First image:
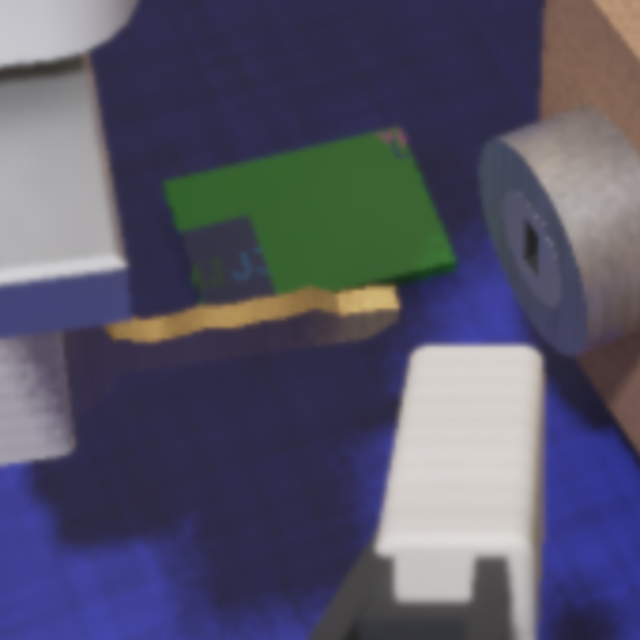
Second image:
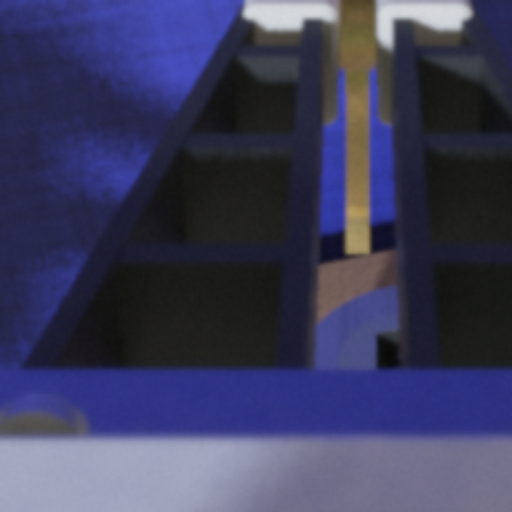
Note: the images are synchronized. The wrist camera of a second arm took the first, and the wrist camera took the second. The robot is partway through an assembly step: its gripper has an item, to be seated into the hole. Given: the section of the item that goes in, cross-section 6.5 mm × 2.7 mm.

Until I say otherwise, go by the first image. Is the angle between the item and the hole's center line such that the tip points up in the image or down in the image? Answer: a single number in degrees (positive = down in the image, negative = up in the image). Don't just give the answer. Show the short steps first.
Tip at [395, 303]
30 mm back along its center line: [86, 346]
If it were straight, that would be at [107, 417]
The difference has a component of 74.2 px up in the image
At about 10.53 px/mm, that's 74.2 / 10.53 = 7.0 mm
Its tail end leans asin(7.0 / 30) = 13° that way, so its tip points down in the image
So: 13
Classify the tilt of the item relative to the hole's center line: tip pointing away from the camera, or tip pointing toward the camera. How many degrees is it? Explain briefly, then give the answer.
If it were straight, the item would be seen about 75° from end-on
It's seen about 81° from end-on
Its tail end leans 81 - 75 = 6° away from the camera, so its tip points toward the camera
So: 6° toward
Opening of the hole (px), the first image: [531, 248]
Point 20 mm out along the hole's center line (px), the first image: [352, 319]
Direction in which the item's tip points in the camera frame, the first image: [0.96, -0.13, 0.25]
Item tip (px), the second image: [357, 248]
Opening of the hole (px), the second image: [388, 350]
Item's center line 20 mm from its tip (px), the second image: [357, 107]
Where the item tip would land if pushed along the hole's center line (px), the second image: [388, 349]
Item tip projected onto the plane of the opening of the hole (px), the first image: [531, 249]
